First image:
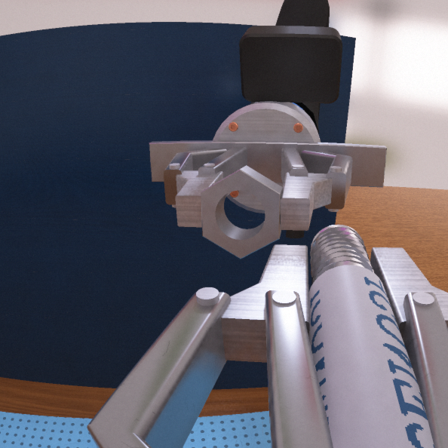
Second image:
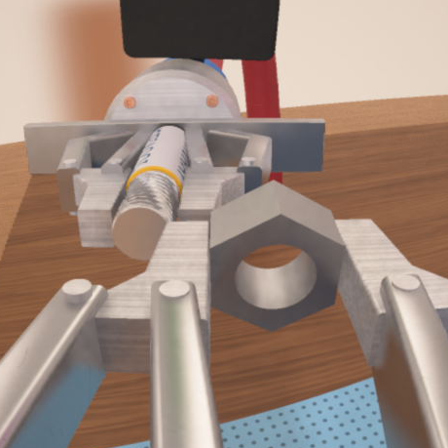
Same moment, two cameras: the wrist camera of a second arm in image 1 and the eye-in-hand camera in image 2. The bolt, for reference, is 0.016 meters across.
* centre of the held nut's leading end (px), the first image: (239, 215)
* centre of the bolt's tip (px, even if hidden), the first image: (337, 248)
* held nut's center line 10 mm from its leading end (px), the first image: (244, 209)
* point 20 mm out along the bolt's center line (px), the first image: (332, 223)
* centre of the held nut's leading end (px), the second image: (269, 239)
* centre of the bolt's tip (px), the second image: (141, 234)
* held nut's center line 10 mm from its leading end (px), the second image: (274, 267)
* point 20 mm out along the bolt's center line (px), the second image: (128, 276)
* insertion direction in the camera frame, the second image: [-0.01, -0.36, 0.93]
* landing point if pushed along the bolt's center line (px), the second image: (264, 216)
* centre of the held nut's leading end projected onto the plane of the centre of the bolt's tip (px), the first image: (233, 230)
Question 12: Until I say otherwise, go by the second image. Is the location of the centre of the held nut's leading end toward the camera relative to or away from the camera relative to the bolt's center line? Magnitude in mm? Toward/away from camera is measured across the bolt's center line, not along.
6.9 mm toward
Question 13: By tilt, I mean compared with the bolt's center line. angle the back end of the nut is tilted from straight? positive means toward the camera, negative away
-7.4°
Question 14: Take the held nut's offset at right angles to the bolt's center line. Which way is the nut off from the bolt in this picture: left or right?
right
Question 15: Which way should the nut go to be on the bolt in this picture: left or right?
left
